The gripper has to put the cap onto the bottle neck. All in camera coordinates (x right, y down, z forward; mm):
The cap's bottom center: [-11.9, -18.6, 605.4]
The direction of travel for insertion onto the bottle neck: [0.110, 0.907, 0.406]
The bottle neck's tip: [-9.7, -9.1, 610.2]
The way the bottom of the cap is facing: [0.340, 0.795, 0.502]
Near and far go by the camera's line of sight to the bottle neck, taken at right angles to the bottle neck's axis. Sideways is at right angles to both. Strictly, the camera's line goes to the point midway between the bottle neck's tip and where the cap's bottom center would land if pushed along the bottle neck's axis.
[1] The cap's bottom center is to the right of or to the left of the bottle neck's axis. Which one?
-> Left
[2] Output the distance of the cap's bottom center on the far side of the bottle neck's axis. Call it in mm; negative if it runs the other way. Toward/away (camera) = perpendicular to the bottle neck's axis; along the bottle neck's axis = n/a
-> 0
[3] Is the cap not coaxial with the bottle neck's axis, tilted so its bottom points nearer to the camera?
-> No
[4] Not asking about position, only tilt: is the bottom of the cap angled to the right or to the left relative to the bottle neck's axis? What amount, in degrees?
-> Right, 14 degrees
